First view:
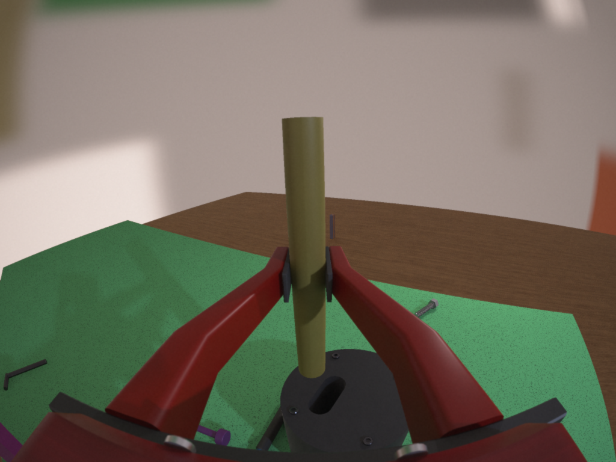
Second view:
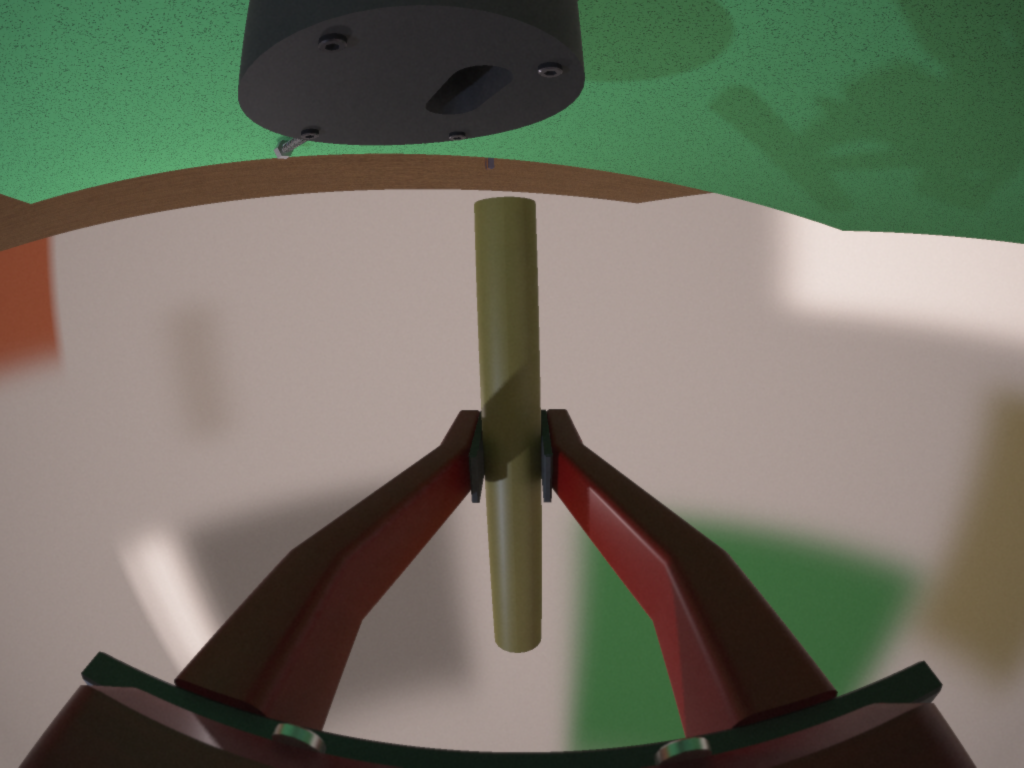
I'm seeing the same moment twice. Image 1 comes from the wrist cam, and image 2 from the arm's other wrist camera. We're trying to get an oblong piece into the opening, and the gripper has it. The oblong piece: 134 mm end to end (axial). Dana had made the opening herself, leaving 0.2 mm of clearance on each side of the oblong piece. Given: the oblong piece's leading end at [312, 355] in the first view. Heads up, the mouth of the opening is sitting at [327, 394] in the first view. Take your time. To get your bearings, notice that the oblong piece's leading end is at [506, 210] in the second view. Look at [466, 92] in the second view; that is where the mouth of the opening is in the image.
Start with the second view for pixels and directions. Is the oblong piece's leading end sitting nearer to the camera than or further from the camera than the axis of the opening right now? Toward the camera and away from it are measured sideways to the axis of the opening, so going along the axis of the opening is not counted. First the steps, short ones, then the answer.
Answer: The second view: tip at [506, 210], opening at [466, 92]
The first view: tip at [312, 355], opening at [327, 394]
Let g be the gap along the axis, d the offset away from the second view's camera, and s the offset to the right in the second view
s ≈ 9.8 mm
In the second view it looks 33.7 mm out along the axis: 0.92 g + 0.4 d - 0.02 s = 33.7
In the first view it looks 25.0 mm out along the axis: 0.6 g + 0.8 d + 0.03 s = 25.0
Solving: g = 34.7 mm, d = 4.8 mm
=> further

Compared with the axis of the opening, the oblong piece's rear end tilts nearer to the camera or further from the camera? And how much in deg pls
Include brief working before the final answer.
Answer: Tip at [506, 210]
50 mm back along its center line: [511, 386]
If it were straight, that would be at [513, 384]
The difference has a component of 2.2 px nearer to the camera
At about 0.86 px/mm, that's 2.2 / 0.86 = 2.6 mm
Its rear end leans asin(2.6 / 50) = 3° that way, so its tip points further from the camera
=> nearer, 3°

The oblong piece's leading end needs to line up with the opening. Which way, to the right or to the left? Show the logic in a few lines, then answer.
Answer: Tip at [506, 210], opening at [466, 92]
Gap along the axis ≈ 34.7 mm
Pushed straight in, it lands at [501, 97]
Its miss has a component of 35.1 px to the right
Scale that way ≈ 3.56 px/mm
Offset = 35.1 / 3.56 = 9.9 mm
=> left

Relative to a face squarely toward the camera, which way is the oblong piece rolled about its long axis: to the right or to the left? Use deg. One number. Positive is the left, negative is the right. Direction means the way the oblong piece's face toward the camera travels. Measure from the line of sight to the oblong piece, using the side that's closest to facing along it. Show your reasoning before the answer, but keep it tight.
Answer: Across its tip, its midline runs from [478, 212] to [534, 210]
Square to the camera, that would run from [478, 211] to [534, 210]
So it's rolled about 2° to the left
=> 2

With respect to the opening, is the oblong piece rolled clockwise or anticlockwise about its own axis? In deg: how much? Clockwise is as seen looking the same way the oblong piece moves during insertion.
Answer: anticlockwise, 30°

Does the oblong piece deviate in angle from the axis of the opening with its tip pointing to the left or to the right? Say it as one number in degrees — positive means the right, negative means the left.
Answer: 1

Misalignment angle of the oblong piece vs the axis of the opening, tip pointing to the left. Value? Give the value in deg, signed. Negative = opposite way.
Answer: -1
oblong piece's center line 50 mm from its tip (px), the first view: [309, 290]
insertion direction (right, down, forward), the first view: [0.04, 0.95, 0.32]
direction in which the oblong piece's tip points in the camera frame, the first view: [0.03, 0.93, 0.37]
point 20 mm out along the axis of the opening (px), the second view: [468, 158]
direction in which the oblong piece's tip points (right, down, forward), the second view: [-0.03, -0.98, -0.19]
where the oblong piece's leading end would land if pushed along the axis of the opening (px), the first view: [313, 388]

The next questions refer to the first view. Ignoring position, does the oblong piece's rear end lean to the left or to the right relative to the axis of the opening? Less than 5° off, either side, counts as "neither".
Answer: neither
